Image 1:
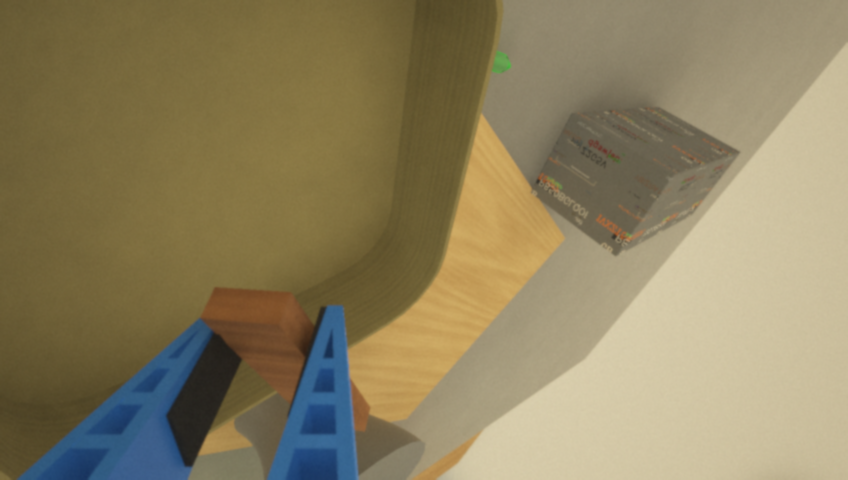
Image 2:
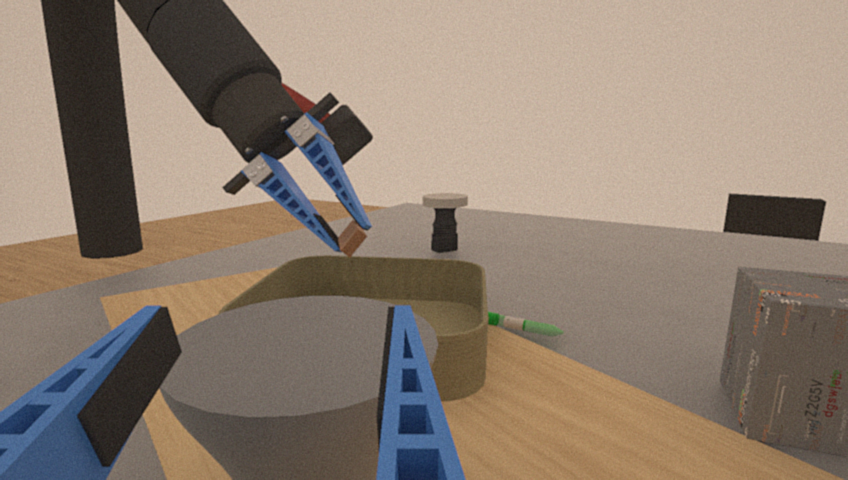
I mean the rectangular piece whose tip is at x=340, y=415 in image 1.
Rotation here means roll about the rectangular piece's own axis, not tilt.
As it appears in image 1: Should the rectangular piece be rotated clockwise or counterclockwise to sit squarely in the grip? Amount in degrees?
counterclockwise, 9°
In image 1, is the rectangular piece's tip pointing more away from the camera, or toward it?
away
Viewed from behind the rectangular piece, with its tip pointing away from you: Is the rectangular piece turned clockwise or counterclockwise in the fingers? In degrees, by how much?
clockwise, 9°
